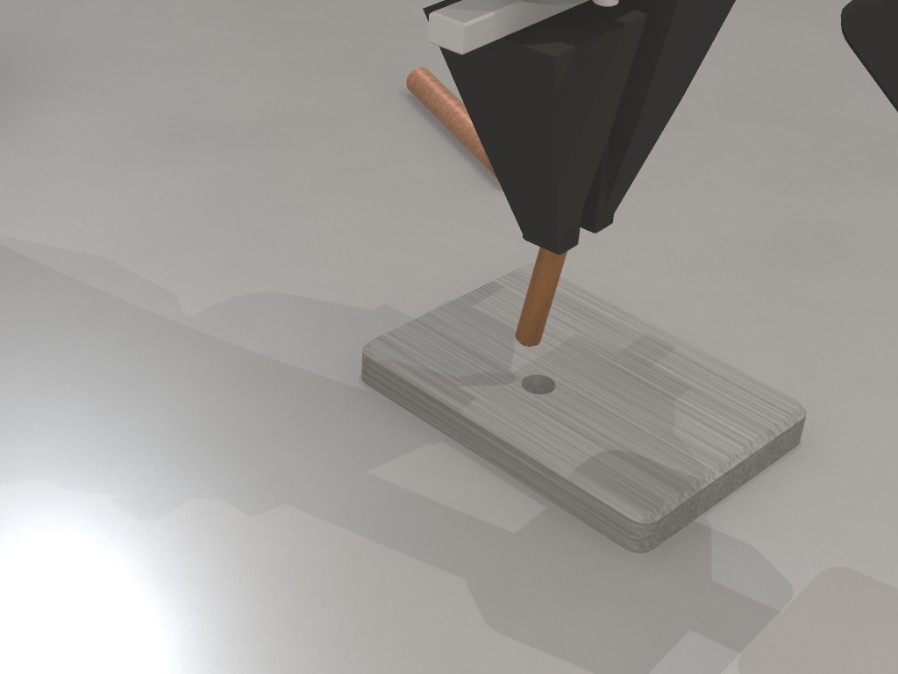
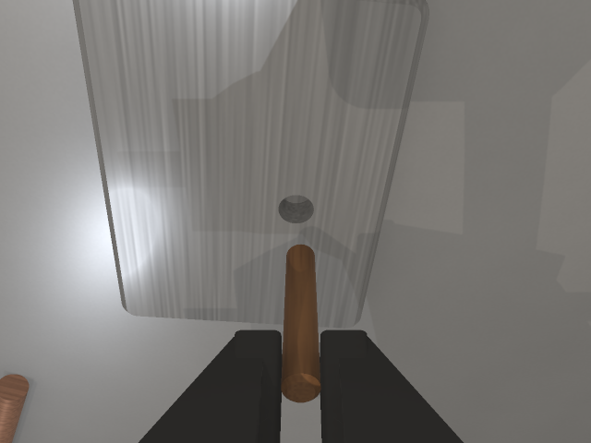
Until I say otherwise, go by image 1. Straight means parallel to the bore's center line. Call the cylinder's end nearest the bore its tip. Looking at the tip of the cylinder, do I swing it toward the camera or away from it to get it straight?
Toward
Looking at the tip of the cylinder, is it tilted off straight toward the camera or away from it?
Away
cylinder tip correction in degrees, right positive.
8
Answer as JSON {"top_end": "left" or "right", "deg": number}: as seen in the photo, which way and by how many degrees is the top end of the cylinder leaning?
{"top_end": "right", "deg": 8}
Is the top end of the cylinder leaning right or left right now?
Right
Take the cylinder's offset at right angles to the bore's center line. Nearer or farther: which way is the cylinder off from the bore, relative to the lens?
Farther
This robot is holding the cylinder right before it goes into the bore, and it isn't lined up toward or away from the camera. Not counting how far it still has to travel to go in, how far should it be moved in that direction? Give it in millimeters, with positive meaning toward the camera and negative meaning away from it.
+1.3 mm
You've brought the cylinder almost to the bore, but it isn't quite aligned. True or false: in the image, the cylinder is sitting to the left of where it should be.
True
